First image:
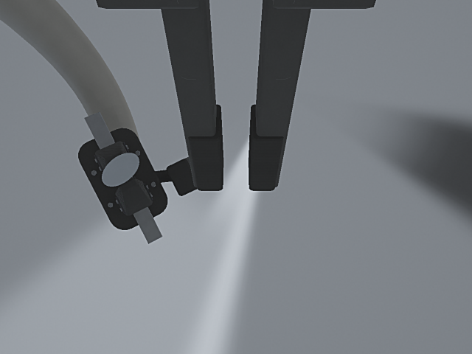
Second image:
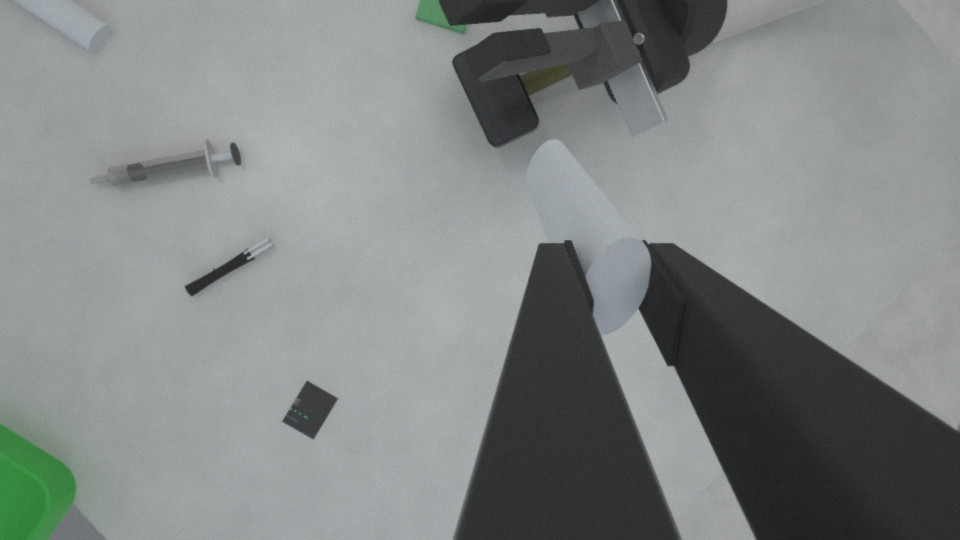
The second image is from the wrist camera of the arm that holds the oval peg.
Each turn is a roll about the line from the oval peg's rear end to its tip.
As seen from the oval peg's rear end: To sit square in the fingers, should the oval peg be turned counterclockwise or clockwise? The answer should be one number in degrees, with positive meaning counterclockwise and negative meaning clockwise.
+16
